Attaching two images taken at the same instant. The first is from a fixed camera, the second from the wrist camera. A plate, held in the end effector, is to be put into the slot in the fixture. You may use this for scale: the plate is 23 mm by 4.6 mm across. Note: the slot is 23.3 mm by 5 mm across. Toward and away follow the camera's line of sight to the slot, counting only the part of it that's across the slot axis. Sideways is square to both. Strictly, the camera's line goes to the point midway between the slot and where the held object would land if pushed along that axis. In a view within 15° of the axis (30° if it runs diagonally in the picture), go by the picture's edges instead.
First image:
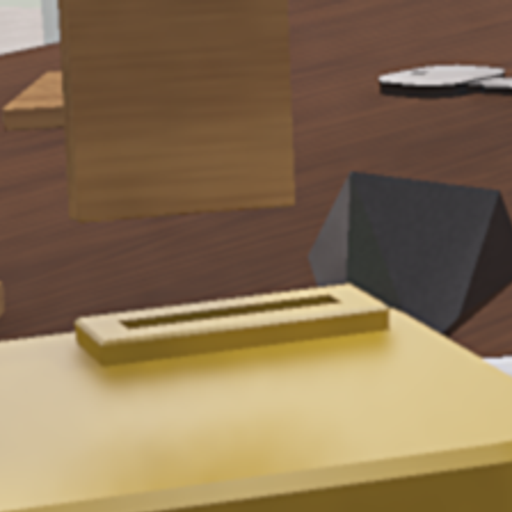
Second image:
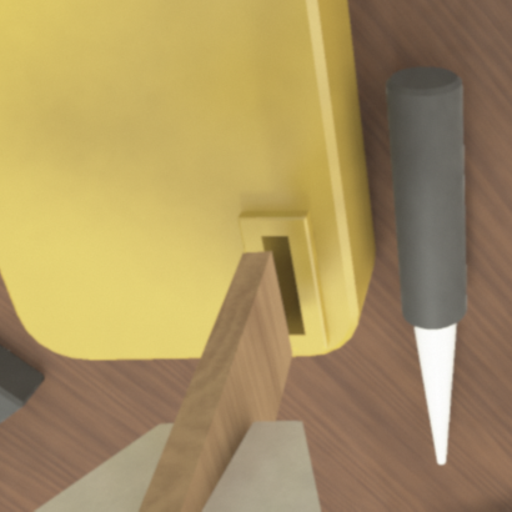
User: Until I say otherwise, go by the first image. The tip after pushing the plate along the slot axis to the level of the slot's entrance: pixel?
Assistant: (189, 315)
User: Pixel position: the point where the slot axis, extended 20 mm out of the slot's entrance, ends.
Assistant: (218, 119)
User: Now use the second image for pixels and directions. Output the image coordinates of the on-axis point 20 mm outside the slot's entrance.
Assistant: (252, 359)
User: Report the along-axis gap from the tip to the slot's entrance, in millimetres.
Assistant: 10.8 mm
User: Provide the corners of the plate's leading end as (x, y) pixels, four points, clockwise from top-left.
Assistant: (243, 252), (271, 250), (292, 352), (266, 354)
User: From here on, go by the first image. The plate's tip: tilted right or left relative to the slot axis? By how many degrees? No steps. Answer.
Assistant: Left, 1.1 degrees
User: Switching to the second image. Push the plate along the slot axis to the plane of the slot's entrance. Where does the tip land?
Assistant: (285, 269)
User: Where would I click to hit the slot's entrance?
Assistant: (284, 287)
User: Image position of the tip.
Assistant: (269, 304)
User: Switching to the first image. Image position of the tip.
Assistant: (182, 212)
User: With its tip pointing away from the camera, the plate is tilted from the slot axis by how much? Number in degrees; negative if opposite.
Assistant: -4.6
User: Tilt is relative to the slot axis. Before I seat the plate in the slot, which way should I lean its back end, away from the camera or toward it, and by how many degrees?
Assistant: Toward the camera, by 4.6 degrees.
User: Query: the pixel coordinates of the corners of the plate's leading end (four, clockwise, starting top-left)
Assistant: (69, 219), (282, 202), (295, 205), (79, 222)
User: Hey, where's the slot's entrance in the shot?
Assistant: (230, 311)
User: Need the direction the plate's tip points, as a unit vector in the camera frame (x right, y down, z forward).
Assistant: [0.06, 0.97, 0.26]
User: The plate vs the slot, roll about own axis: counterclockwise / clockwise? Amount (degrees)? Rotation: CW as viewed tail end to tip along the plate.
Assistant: 0.0 degrees
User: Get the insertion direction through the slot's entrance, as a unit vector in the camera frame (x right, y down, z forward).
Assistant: [0.08, 0.94, 0.33]
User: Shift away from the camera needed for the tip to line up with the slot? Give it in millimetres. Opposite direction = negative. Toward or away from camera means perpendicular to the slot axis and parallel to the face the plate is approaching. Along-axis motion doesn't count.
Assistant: 0.2
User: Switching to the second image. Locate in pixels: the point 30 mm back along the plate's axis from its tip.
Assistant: (225, 443)
